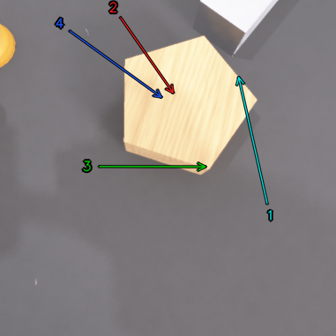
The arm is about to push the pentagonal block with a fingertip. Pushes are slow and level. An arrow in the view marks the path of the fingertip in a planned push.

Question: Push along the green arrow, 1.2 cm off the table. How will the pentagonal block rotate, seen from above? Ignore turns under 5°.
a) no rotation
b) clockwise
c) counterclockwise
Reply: c

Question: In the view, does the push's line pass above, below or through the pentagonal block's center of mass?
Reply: Below it

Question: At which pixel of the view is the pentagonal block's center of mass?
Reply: [181, 107]

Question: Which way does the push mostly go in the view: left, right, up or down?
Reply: right

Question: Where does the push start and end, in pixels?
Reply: From [99, 166] to [205, 166]
